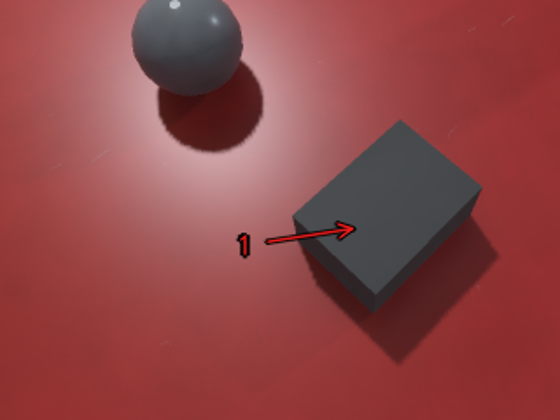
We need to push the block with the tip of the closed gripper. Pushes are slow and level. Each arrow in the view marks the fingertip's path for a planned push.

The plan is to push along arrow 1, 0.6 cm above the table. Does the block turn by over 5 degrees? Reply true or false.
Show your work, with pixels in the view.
The push goes from (267, 241) to (352, 228).
In the view, it goes mostly right.
The center of mass is at (386, 214). Projected to the push's height, it's at (385, 223).
The push's line passes through the center of mass.
Pushing right, through the center of mass, slides it with almost no turn.
Answer: false
